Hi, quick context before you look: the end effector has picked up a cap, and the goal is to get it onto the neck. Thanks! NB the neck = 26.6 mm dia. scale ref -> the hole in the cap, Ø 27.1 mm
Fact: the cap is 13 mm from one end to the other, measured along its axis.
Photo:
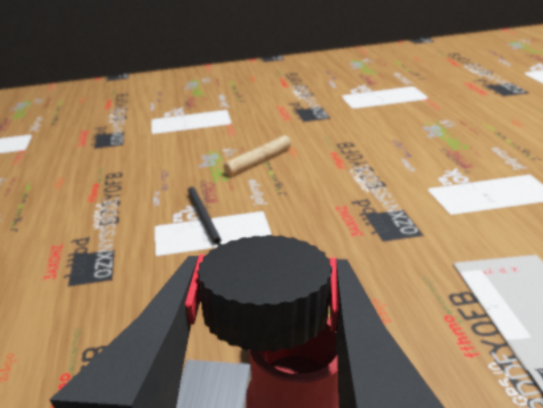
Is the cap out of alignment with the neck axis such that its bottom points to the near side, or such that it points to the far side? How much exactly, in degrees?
Near side, 7.6°
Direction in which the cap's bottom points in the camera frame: [0.06, 0.82, 0.56]
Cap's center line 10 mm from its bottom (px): [264, 276]
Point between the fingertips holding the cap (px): [266, 265]
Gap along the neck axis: 13 mm
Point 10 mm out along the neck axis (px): [299, 315]
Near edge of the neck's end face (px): [299, 379]
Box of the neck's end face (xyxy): [250, 308, 346, 379]
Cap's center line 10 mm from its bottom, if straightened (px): [263, 279]
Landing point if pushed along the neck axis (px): [265, 343]
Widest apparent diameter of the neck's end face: 96 px
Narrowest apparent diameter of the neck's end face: 70 px
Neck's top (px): [298, 341]
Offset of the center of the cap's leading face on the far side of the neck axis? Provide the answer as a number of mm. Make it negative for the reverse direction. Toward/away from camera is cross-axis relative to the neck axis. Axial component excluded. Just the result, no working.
-1
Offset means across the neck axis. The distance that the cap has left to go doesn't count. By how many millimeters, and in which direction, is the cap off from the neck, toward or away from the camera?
1 mm toward the camera
